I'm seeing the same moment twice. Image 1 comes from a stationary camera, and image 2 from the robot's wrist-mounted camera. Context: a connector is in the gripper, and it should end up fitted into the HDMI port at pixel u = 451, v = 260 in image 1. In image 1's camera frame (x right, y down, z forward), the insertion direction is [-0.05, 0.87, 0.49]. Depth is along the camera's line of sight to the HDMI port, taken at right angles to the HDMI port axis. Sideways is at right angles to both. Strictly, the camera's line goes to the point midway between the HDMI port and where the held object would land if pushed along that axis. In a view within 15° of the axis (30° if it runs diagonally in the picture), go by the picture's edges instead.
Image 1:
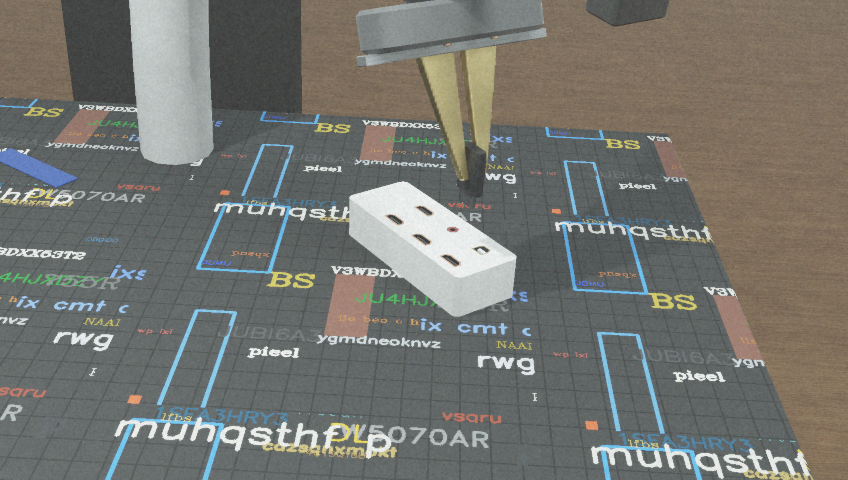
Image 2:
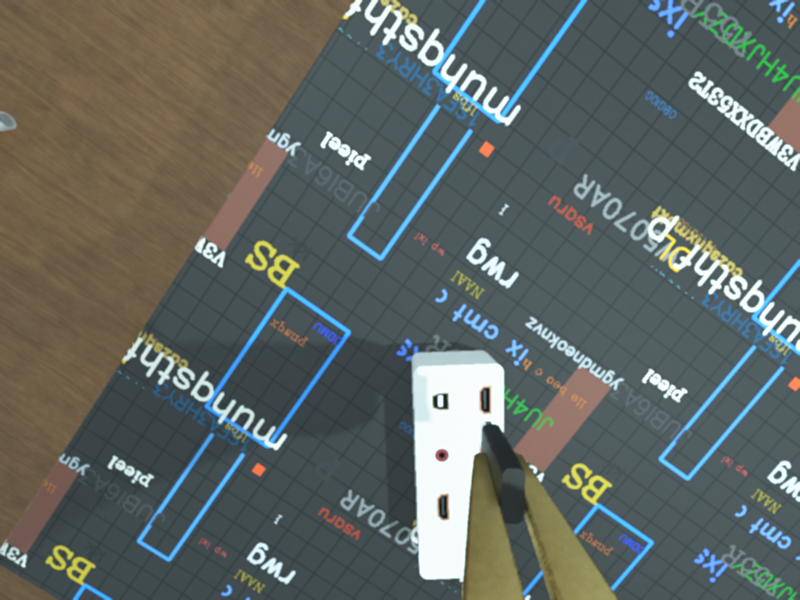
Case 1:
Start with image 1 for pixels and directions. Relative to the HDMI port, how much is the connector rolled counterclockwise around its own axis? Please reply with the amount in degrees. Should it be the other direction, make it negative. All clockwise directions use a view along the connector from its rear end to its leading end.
-2.2
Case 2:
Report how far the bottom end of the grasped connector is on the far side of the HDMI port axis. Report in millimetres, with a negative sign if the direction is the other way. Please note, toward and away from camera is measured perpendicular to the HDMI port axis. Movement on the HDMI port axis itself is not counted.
6.4
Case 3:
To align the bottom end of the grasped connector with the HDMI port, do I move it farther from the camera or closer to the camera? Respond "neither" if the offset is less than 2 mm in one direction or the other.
closer
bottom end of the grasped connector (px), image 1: (467, 204)
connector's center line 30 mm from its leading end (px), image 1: (472, 160)
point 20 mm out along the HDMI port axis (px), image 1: (453, 232)
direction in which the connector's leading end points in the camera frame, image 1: [-0.08, 0.87, 0.48]
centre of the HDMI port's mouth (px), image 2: (485, 400)
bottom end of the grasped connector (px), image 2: (485, 435)
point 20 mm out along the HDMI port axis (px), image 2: (496, 416)
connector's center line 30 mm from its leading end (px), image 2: (505, 479)
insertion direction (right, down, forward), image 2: [0.00, -0.10, 1.00]
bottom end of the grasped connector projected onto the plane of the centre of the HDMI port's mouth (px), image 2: (467, 400)
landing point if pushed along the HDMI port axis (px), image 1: (464, 256)
